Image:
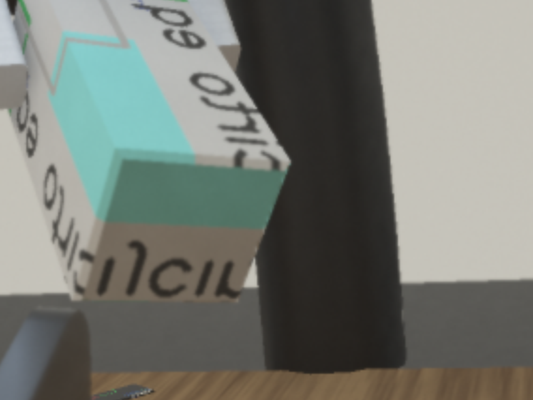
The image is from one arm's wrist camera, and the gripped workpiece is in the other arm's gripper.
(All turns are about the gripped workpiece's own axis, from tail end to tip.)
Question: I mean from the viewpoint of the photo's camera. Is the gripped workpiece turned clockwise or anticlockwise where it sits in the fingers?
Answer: Clockwise
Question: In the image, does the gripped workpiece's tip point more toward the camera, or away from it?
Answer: Toward
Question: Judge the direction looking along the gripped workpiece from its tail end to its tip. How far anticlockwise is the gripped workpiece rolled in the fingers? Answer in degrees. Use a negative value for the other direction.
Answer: 12
